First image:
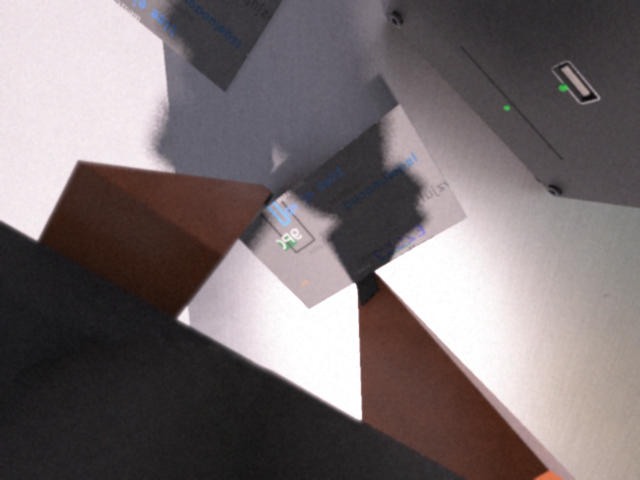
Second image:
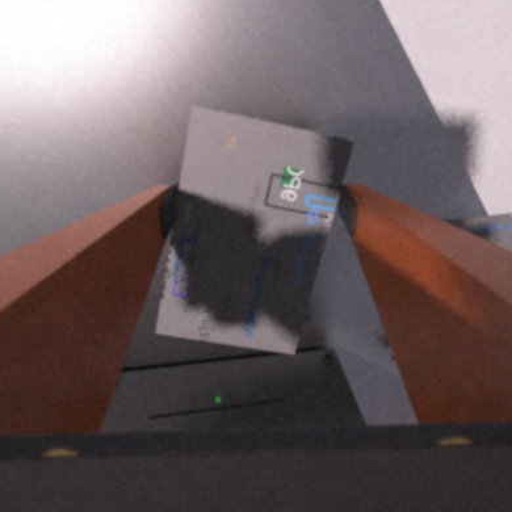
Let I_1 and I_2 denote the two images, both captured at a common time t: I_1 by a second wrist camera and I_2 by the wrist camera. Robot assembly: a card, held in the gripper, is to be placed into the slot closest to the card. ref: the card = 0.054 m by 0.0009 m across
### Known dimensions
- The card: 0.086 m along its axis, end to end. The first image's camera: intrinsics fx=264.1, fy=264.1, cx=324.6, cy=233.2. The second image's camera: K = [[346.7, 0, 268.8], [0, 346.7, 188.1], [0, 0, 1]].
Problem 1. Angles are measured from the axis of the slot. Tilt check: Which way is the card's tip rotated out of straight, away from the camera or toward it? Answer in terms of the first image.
The tip is rotated 3° toward the camera.
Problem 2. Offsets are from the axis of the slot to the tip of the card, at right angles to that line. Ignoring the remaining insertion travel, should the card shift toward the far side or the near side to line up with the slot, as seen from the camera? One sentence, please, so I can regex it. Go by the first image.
It should shift toward the near side.
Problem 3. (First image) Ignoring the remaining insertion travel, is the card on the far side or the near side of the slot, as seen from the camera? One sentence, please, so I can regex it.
It is on the far side.
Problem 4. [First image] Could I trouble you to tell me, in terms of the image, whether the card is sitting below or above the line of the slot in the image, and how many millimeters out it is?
Above, 4.3 mm
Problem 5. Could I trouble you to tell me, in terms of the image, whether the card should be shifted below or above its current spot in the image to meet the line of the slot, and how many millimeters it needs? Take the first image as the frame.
Below, 4.3 mm
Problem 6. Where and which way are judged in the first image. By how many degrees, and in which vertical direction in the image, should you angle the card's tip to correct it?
12° up
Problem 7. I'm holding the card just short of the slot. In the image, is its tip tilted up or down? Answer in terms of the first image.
Down
